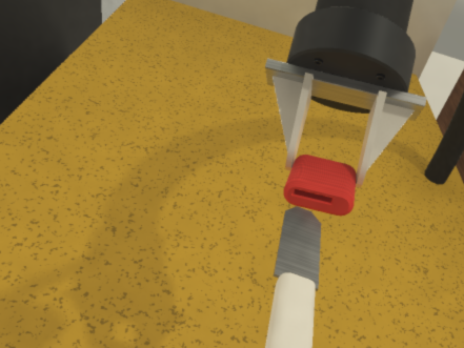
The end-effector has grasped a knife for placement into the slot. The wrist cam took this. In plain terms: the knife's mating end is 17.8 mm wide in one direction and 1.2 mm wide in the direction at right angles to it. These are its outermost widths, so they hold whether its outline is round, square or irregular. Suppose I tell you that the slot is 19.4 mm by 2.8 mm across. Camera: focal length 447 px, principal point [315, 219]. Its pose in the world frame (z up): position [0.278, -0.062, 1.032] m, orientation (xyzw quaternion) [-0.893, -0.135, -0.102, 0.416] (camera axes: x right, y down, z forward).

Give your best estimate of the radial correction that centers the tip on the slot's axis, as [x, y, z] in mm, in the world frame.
[2.6, 0.1, 0.3]

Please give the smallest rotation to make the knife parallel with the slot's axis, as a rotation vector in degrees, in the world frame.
[0, -1, -5]

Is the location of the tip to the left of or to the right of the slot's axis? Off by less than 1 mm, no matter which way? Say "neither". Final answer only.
left

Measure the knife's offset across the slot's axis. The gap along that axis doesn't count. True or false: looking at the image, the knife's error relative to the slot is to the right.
False

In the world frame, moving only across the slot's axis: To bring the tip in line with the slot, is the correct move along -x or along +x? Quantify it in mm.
+x, 2.6 mm

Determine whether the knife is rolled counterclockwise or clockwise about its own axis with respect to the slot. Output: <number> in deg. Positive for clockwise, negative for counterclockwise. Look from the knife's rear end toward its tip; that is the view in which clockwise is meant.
11

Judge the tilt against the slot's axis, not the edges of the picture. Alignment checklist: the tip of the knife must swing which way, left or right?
right

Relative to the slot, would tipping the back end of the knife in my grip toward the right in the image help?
No
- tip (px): [304, 209]
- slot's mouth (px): [312, 196]
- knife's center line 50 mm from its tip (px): [296, 275]
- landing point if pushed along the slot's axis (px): [307, 195]
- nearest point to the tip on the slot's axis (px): [309, 210]
